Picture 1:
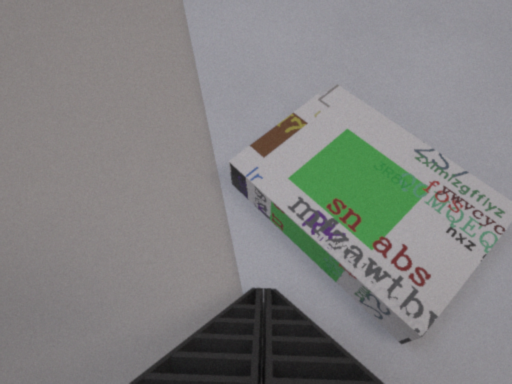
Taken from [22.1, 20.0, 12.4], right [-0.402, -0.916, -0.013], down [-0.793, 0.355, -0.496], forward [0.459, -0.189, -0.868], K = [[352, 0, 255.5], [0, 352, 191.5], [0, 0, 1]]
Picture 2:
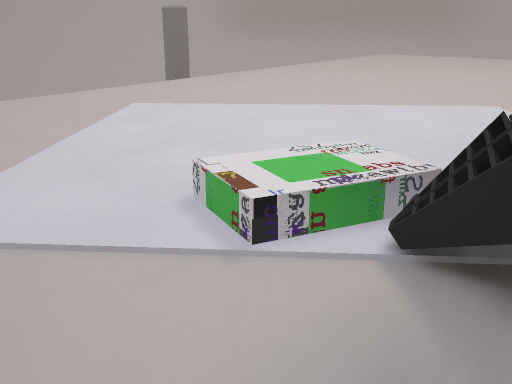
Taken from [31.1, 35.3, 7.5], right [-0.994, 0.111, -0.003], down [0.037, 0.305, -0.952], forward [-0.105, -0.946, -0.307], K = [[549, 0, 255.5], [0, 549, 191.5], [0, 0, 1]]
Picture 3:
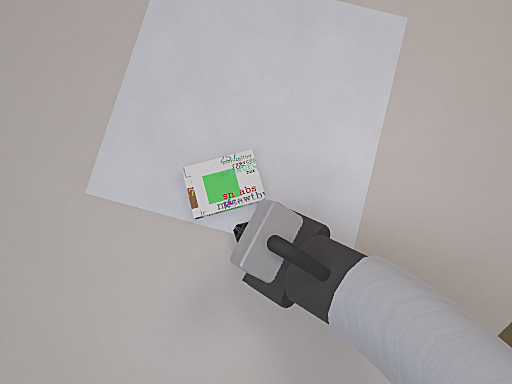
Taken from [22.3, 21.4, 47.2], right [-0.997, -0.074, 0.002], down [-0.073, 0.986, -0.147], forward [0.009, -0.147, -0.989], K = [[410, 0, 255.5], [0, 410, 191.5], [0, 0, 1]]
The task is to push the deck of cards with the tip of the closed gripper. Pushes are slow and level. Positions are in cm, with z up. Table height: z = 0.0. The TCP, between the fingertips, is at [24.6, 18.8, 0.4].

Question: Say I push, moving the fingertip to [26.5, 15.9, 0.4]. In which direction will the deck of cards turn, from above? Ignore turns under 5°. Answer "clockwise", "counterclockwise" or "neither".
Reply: clockwise

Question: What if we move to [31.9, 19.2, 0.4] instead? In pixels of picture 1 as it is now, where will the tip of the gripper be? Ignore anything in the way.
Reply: [185, 141]

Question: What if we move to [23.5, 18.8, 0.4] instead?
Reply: [276, 327]

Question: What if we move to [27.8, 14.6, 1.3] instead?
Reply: [330, 167]
